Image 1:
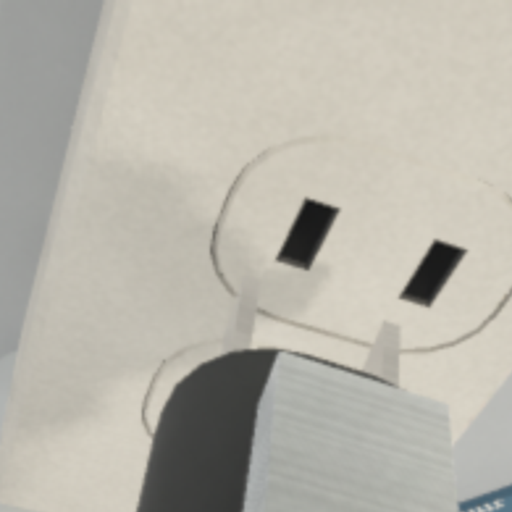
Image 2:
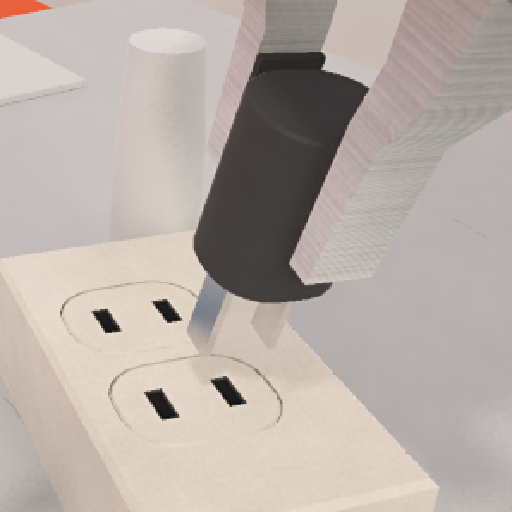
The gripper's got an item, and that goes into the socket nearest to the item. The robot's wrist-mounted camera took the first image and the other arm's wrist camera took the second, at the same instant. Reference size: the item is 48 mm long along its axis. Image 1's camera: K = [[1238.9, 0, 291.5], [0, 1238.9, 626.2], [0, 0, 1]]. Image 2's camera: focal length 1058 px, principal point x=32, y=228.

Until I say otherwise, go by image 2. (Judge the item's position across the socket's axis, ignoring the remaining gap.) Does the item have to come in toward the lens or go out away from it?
in
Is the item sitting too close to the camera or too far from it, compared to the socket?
Too far
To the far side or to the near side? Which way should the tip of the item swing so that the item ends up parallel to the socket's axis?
Near side
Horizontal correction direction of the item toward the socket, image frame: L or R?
L
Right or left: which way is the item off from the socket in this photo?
It's off to the right.
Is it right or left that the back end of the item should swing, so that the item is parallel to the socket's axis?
Left
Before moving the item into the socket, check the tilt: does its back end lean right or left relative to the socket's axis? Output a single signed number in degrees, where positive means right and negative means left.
11
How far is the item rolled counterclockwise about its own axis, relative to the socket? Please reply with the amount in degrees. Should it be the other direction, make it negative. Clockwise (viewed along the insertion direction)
3
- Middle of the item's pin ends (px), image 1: x=311, y=327
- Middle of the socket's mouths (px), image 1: x=370, y=255
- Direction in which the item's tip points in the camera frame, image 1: [0.07, -0.73, 0.68]
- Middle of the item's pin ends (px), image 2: x=229, y=341
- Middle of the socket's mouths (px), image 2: x=195, y=397
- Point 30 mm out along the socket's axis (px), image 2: x=210, y=248
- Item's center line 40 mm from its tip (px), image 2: x=306, y=150
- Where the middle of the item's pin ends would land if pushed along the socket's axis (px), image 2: x=223, y=392
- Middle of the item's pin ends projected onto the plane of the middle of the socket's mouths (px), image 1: x=316, y=237
